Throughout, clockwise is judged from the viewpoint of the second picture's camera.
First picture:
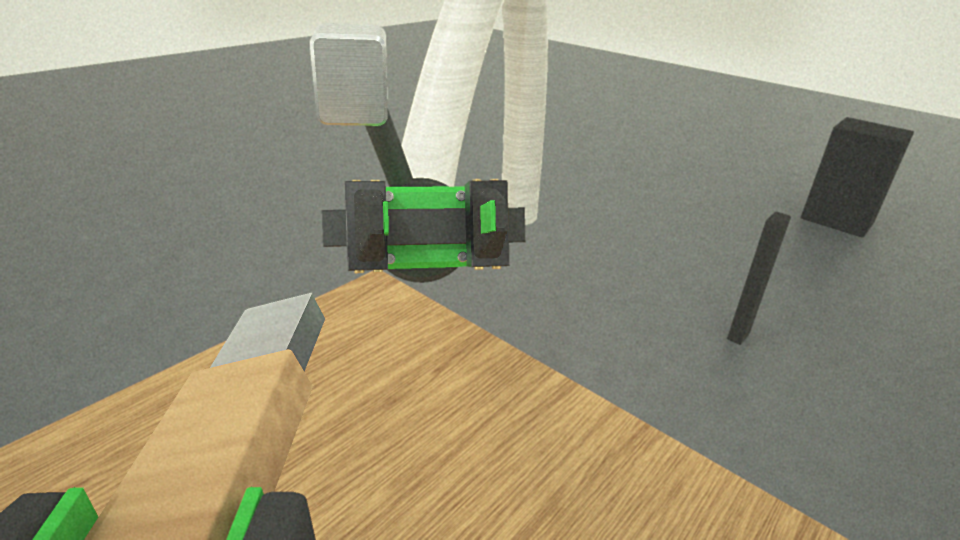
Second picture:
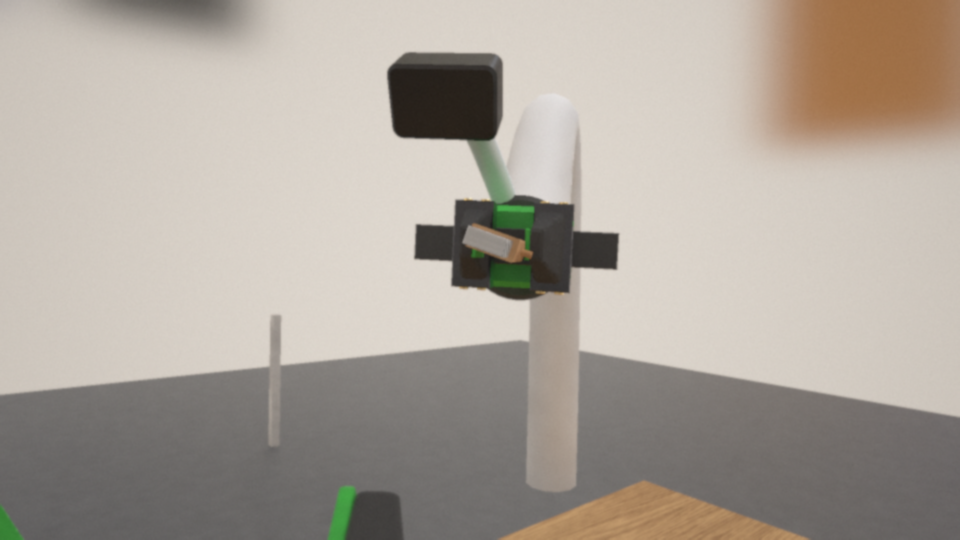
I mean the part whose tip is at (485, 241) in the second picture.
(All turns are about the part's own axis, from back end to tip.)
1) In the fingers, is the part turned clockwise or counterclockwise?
Clockwise
